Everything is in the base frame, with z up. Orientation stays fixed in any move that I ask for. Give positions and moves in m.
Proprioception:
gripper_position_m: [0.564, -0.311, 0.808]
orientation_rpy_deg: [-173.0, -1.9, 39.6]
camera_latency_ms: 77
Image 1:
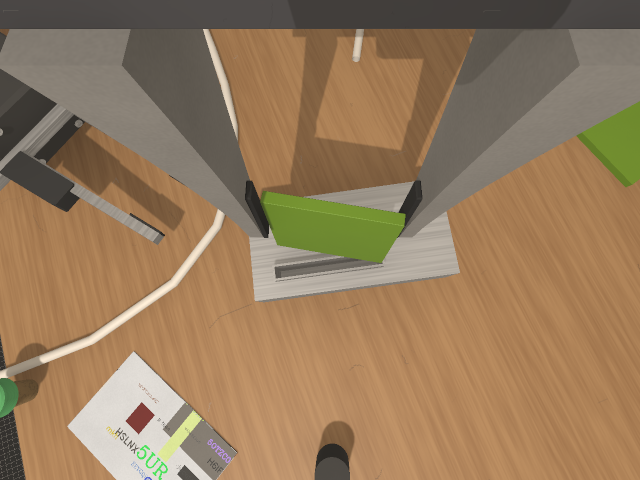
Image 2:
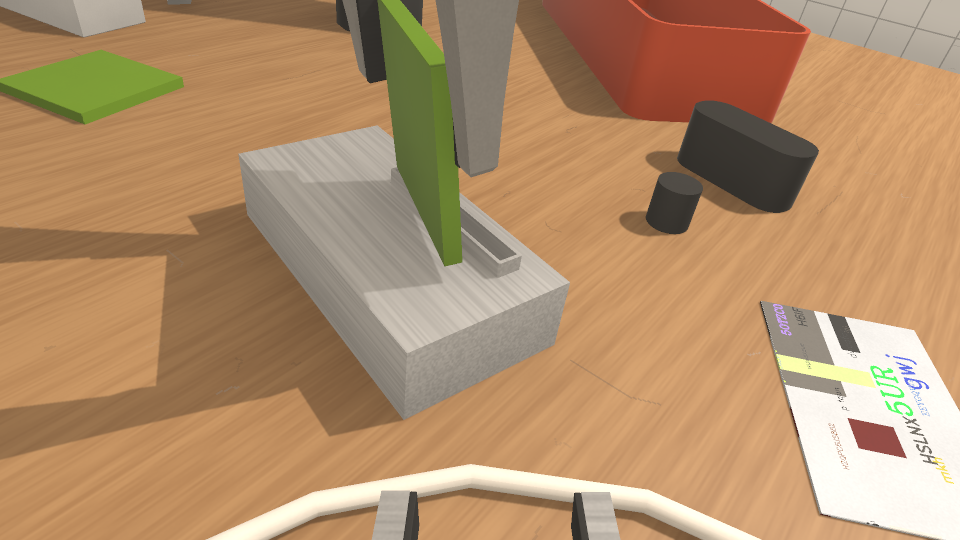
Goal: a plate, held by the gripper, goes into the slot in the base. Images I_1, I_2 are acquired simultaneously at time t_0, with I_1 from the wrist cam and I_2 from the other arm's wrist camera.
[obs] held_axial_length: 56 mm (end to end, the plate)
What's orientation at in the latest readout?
[-173.0, -1.9, 39.6]
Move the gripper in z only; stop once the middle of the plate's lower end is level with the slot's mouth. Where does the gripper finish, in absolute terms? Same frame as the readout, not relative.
[0.564, -0.311, 0.807]
